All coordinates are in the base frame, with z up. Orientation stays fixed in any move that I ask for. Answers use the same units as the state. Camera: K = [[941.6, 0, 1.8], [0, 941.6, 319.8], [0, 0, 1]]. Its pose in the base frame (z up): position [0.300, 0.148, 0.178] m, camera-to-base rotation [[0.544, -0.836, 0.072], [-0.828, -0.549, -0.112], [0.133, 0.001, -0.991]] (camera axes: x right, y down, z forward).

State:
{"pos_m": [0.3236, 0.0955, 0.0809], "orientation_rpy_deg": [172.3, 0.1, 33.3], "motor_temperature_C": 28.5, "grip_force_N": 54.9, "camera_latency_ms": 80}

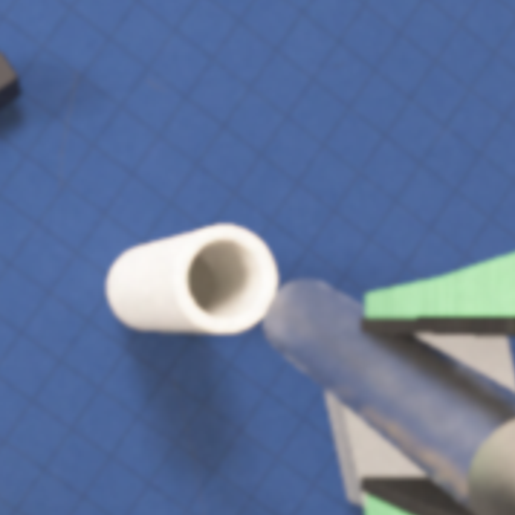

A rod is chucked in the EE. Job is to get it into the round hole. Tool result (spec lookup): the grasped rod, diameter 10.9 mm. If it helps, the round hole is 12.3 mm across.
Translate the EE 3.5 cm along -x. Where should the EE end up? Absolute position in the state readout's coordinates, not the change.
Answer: [0.2886, 0.0955, 0.0809]
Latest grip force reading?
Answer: 54.9 N
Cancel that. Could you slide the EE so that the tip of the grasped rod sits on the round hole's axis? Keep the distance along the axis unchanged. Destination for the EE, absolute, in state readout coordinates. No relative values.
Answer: [0.3259, 0.1026, 0.0809]
